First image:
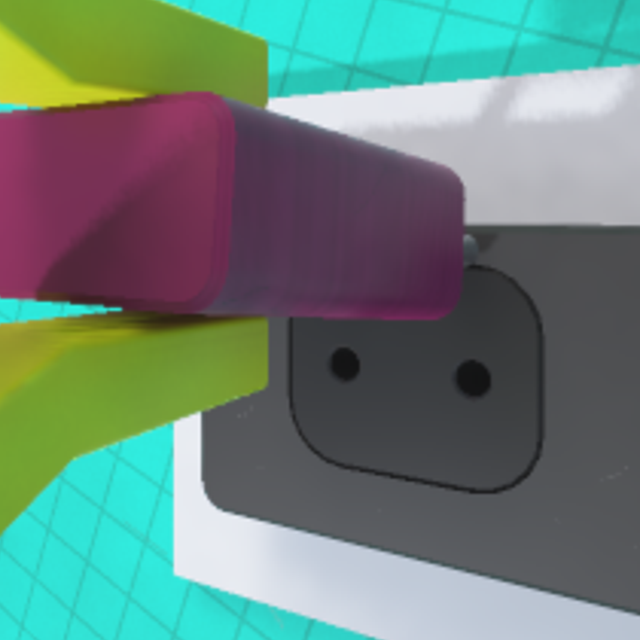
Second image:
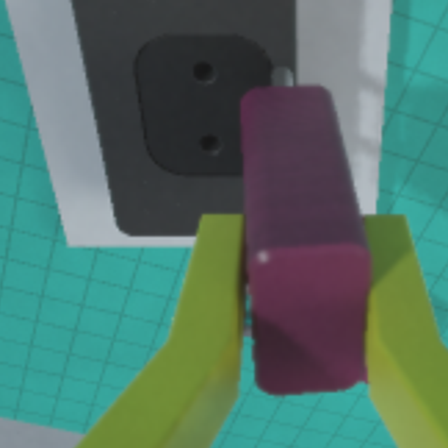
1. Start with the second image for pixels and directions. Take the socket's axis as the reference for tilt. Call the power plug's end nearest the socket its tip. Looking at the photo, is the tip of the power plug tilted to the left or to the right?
To the left.
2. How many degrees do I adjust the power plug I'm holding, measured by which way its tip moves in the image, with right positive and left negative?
5°
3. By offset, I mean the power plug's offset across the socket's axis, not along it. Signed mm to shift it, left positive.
16.6 mm
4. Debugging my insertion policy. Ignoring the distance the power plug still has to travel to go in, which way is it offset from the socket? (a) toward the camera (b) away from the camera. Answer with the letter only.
a
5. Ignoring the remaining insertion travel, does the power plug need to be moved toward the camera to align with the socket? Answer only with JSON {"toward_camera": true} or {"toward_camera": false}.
{"toward_camera": false}
